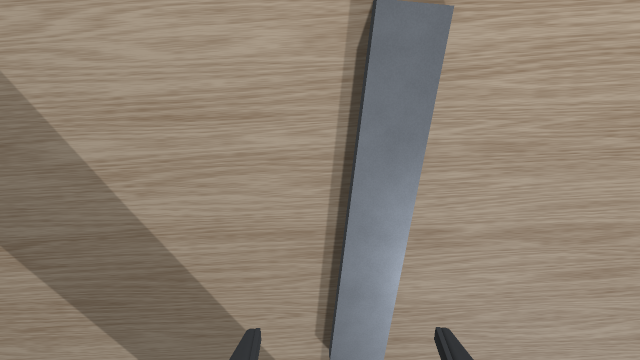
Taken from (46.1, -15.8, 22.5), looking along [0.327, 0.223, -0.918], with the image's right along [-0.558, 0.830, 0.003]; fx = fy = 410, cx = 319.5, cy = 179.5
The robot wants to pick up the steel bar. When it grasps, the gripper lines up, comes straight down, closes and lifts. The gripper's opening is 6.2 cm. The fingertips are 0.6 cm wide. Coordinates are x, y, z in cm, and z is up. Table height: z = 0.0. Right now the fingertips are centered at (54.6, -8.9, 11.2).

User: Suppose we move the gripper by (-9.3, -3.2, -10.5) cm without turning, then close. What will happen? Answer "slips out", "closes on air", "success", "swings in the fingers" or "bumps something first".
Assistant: swings in the fingers

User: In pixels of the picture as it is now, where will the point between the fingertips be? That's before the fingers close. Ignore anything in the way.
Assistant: (390, 32)

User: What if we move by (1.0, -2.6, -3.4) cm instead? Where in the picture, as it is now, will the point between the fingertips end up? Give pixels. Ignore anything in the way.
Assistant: (279, 263)

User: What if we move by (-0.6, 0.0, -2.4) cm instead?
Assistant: (353, 279)

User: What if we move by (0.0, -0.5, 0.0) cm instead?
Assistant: (335, 326)

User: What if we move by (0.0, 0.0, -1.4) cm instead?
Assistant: (346, 306)

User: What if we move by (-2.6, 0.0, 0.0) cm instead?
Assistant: (393, 283)

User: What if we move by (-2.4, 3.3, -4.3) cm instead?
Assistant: (431, 259)

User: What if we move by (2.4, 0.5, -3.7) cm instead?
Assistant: (321, 311)
